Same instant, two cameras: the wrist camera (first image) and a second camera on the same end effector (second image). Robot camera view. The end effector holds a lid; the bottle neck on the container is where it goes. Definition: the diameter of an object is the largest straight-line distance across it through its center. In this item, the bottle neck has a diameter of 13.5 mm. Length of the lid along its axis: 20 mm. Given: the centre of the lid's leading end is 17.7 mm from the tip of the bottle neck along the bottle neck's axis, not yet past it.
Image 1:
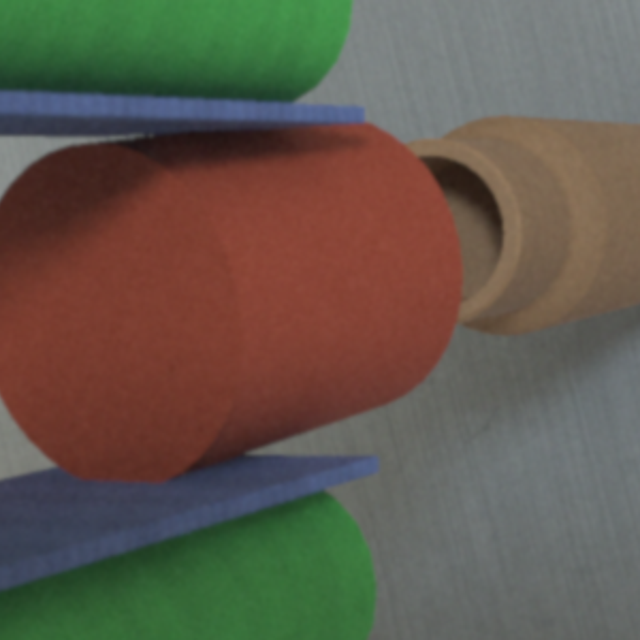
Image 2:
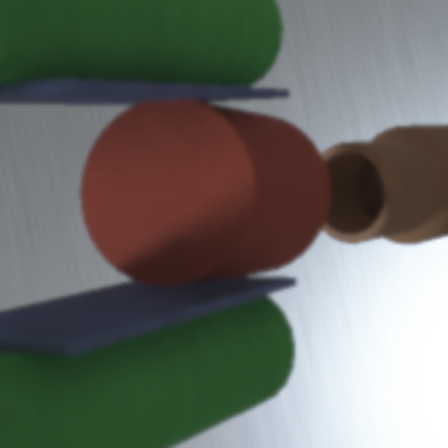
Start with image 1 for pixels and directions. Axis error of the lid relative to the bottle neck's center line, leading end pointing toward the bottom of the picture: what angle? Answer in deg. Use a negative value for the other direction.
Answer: -4
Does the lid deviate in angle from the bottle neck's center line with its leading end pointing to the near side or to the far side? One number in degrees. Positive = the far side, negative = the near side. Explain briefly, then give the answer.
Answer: Leading end at (340, 262)
20 mm back along its center line: (107, 316)
If it were straight, that would be at (177, 282)
The difference has a component of 78.5 px to the far side
At about 17.18 px/mm, that's 78.5 / 17.18 = 4.6 mm
Its tail end leans asin(4.6 / 20) = 13° that way, so its leading end points to the near side
Final answer: -13
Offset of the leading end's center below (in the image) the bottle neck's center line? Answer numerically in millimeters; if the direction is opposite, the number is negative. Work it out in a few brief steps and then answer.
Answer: Leading end at (340, 262), bottle neck at (430, 232)
Gap along the axis ≈ 17.7 mm
Pushed straight on, it lands at (446, 250)
Its miss has a component of 18.9 px toward the bottom of the picture
Scale that way ≈ 14.03 px/mm
Offset = 18.9 / 14.03 = 1.3 mm
Final answer: +1.3
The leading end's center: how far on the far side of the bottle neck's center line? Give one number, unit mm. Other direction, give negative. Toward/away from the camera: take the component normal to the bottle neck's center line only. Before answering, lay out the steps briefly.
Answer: Image 1: leading end at (340, 262), bottle neck at (430, 232)
Image 2: leading end at (255, 193), bottle neck at (348, 193)
Let g be the gap along the axis, d the offset away from image 1's camera, and s the offset downward in image 1
s ≈ 1.3 mm
In image 1 it looks 5.7 mm out along the axis: 0.38 g + 0.93 d - 0.01 s = 5.7
In image 2 it looks 10.6 mm out along the axis: 0.55 g - 0.84 d - 0.03 s = 10.6
Solving: g = 17.7 mm, d = -1.1 mm
Final answer: -1.1
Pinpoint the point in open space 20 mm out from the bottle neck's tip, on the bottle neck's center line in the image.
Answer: (306, 244)
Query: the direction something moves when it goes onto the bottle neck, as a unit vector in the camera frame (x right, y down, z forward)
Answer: [0.22, -0.01, 0.98]
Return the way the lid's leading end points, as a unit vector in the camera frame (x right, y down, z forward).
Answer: [0.43, -0.10, 0.90]
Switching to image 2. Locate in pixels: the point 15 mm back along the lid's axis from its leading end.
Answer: (192, 191)
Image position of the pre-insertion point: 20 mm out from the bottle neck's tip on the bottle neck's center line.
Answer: (251, 206)
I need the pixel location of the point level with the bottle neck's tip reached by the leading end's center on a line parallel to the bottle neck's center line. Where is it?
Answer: (340, 183)
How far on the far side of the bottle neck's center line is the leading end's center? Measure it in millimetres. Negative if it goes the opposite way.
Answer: +1.0
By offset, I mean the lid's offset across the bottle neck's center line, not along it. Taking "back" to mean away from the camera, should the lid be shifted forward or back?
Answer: forward
